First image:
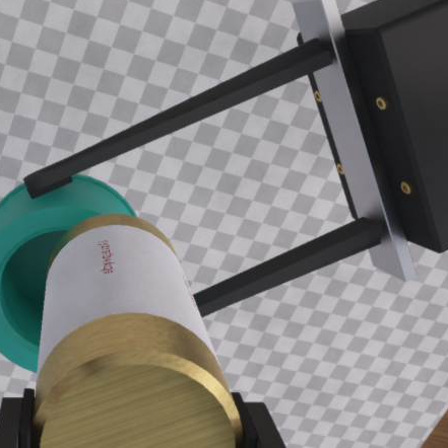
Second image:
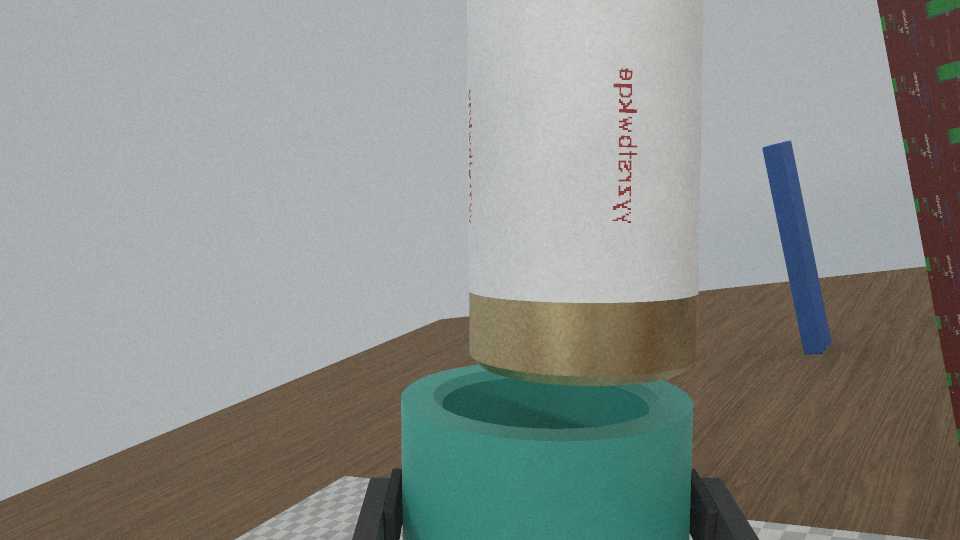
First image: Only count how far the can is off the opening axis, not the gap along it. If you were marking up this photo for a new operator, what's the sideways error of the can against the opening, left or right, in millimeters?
Right, 17 mm

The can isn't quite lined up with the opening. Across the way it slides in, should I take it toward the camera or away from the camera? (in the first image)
away
